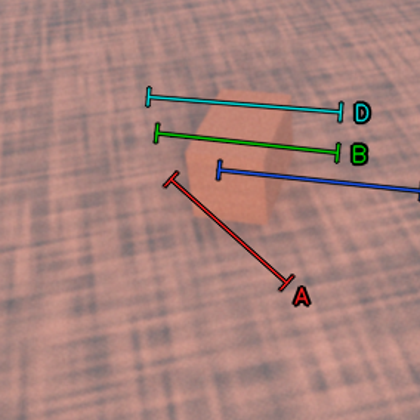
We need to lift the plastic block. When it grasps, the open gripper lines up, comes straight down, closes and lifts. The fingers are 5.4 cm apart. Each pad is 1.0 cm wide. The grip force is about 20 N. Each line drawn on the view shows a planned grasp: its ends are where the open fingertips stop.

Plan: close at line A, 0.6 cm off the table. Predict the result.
A finger catches its edge, and pushes it aside.
